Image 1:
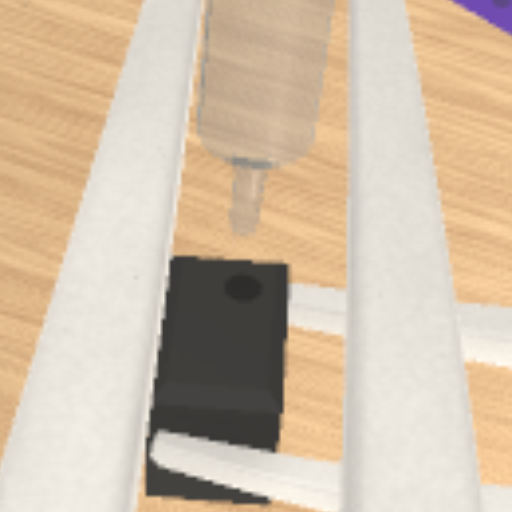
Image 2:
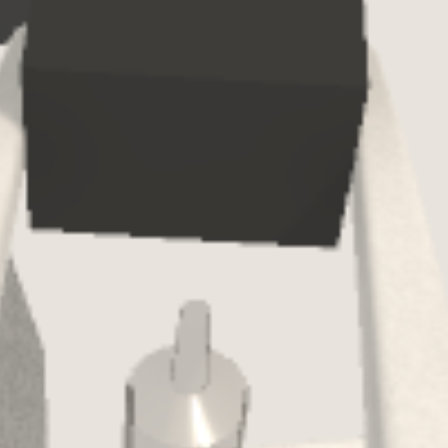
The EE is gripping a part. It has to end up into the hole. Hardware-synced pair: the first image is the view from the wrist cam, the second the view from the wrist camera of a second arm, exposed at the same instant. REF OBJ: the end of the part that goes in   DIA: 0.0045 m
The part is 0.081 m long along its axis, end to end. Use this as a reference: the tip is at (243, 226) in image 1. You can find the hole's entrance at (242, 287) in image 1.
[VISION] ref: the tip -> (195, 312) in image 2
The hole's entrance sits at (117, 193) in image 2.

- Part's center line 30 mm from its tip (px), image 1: (264, 51)
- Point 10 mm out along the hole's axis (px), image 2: (116, 251)
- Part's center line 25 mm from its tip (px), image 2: (184, 427)
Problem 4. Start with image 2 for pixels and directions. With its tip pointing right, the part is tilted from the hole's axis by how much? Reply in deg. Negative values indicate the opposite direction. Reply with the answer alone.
0
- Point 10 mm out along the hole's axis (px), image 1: (246, 241)
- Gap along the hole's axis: 21.6 mm
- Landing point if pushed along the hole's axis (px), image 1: (235, 331)
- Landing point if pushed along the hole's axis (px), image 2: (206, 195)
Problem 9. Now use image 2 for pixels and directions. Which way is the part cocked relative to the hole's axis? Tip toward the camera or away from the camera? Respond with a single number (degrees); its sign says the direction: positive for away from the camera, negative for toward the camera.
2
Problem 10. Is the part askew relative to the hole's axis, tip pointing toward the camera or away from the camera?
Away
